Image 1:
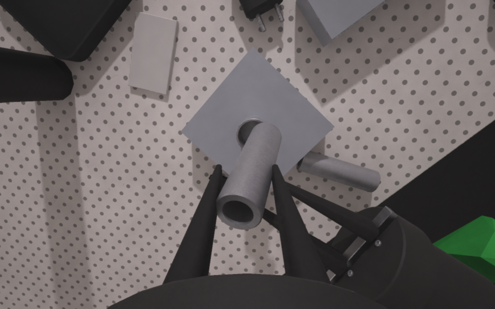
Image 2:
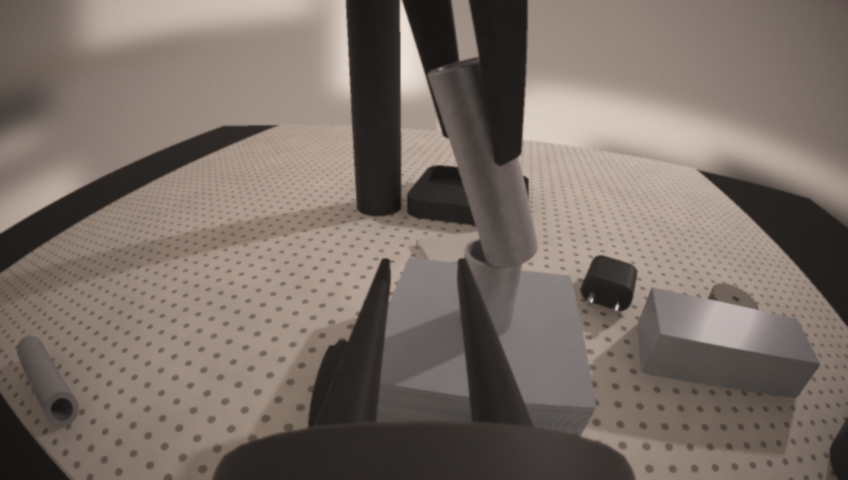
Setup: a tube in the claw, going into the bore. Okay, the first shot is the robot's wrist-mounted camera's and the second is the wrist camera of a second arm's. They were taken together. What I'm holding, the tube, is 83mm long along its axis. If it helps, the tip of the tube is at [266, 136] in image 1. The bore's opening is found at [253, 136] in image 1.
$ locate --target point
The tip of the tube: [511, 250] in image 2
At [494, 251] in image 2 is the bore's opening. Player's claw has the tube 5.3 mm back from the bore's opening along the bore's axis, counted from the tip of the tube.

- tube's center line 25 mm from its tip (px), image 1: [260, 153]
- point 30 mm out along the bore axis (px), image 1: [250, 143]
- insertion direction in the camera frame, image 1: [0.08, -0.23, 0.97]
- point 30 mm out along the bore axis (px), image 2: [501, 191]
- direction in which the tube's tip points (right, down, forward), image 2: [0.32, 0.82, 0.47]
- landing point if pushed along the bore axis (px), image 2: [509, 260]
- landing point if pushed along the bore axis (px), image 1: [266, 135]
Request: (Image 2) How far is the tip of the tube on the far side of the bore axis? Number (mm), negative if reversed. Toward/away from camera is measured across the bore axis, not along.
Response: -6.9
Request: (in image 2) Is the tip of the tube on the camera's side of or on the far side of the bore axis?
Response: camera's side
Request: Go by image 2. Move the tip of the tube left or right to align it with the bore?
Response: left
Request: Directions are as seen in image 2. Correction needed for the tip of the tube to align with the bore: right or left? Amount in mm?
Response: 7.7 mm left
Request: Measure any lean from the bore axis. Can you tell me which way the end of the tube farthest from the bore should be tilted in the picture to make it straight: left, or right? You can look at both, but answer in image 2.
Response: Right
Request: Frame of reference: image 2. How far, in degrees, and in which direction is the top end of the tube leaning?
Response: 19° to the left
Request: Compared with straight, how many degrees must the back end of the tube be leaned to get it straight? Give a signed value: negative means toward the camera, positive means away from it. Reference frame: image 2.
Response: +6°
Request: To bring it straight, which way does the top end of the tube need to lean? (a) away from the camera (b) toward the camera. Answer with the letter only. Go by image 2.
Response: a
